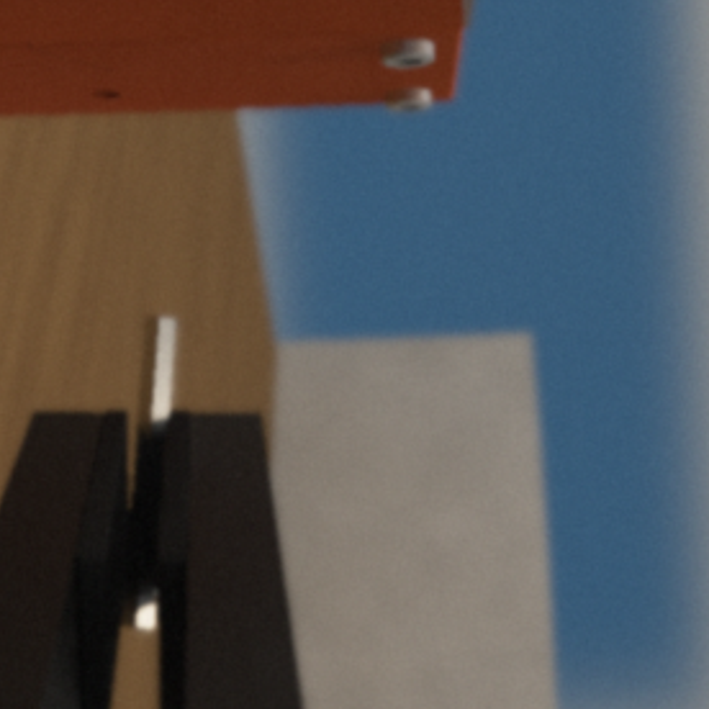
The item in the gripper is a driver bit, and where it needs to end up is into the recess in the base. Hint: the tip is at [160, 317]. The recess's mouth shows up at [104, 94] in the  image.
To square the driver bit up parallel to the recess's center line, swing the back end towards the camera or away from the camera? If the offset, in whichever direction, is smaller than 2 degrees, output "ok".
away

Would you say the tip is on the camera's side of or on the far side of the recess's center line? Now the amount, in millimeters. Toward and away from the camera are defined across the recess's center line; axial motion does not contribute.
camera's side, 8.3 mm

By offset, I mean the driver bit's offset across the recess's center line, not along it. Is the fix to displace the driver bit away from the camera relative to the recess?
Yes

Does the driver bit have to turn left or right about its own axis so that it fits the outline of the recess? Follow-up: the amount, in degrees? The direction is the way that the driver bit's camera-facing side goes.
Hard to tell from this view: probably between 14 degrees left and 21 degrees right. A closer look or another angle would help.

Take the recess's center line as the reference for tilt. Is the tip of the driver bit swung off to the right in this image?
Yes.
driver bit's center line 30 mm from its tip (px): [139, 602]
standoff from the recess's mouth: 25.9 mm
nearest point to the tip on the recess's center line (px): [100, 321]
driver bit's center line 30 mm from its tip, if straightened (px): [159, 599]
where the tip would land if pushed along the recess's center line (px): [162, 78]
